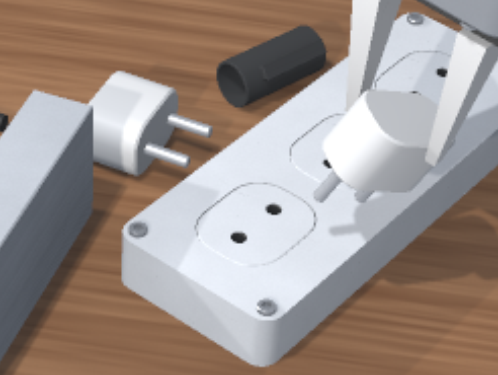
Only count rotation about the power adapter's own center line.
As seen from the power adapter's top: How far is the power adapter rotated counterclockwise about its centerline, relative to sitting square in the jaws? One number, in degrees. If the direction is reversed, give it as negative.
-20
